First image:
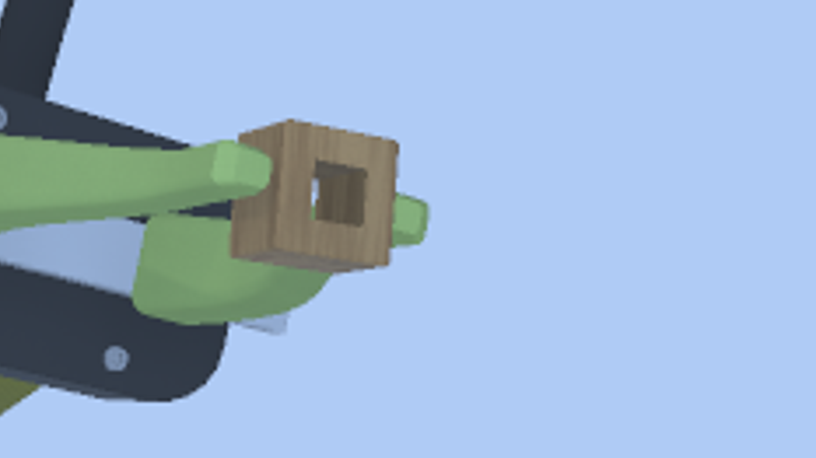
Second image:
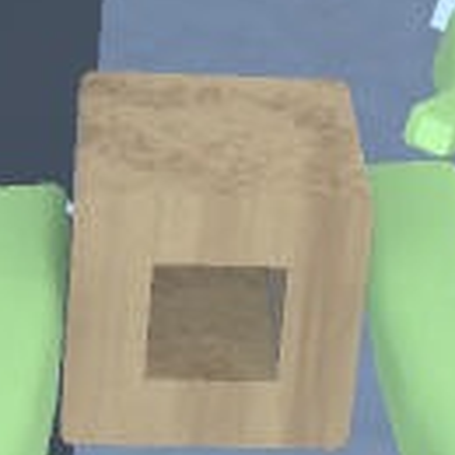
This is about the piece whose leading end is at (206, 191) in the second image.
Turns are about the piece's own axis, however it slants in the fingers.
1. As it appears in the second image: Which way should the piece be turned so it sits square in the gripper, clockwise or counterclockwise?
counterclockwise
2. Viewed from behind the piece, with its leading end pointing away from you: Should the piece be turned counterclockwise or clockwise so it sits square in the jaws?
counterclockwise
